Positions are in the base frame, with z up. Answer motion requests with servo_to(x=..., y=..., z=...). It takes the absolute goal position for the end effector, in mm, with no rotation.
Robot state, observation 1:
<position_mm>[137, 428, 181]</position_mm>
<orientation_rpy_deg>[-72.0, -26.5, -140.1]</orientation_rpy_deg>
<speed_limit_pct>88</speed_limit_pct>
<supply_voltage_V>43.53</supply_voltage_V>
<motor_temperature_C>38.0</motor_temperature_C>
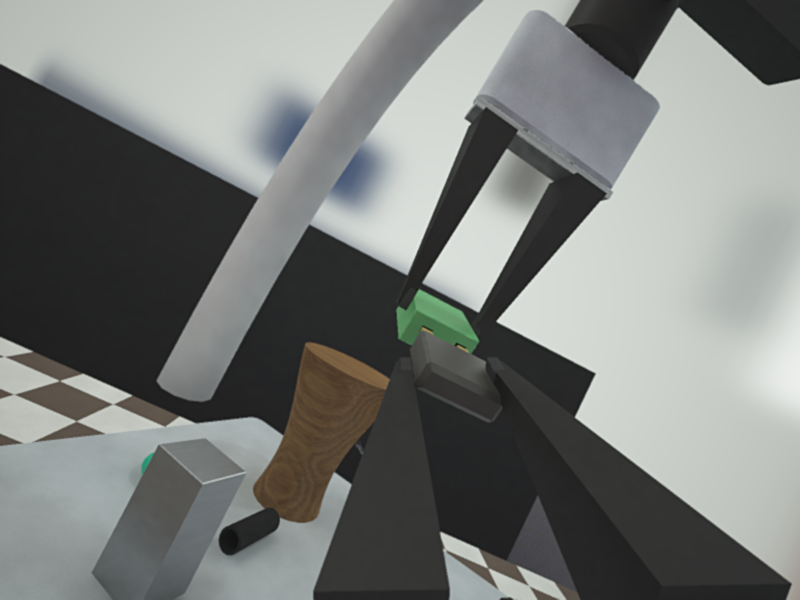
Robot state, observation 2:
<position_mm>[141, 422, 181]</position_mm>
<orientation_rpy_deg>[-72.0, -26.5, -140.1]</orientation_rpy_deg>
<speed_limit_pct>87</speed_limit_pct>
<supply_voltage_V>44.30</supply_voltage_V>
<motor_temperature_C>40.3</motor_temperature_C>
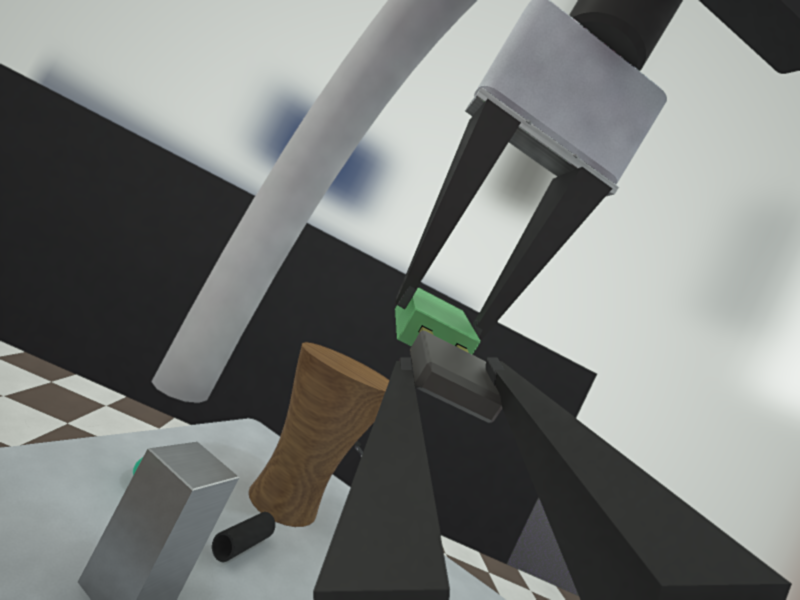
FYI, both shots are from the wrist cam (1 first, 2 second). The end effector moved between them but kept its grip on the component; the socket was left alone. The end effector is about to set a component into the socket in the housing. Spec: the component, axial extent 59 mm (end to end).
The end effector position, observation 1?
[137, 428, 181]
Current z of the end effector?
181
